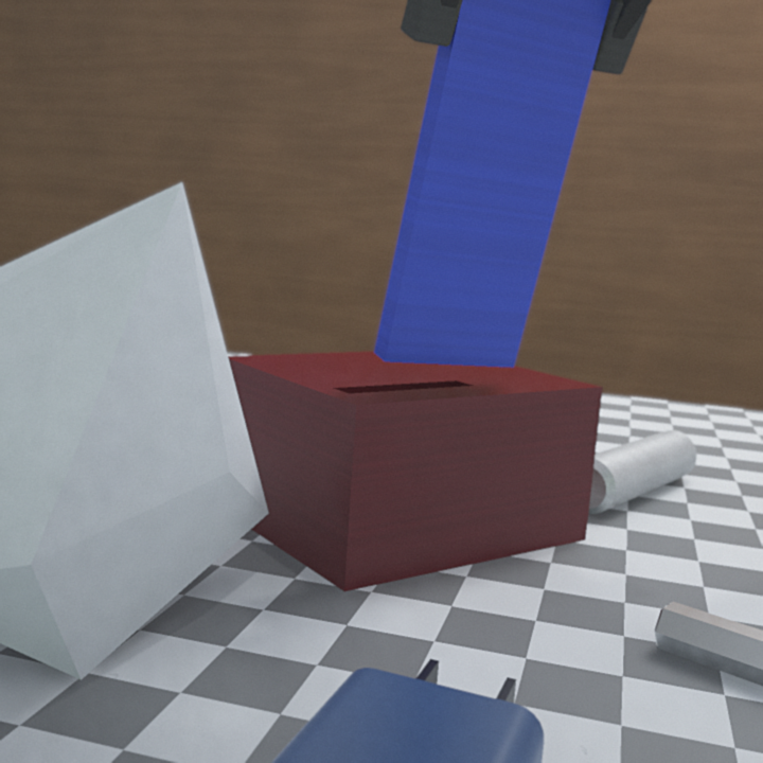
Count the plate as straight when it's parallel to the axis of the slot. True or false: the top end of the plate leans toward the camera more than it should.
True
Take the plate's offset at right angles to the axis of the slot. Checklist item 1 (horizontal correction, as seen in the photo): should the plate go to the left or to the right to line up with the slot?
Left
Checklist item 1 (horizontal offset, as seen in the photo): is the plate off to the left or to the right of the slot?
Right
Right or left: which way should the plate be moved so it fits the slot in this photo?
left
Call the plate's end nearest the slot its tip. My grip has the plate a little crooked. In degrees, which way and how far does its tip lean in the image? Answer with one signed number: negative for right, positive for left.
8°
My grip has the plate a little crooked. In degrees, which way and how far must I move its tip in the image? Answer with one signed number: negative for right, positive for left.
-8°
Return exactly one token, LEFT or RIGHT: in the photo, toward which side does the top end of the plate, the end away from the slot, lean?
RIGHT
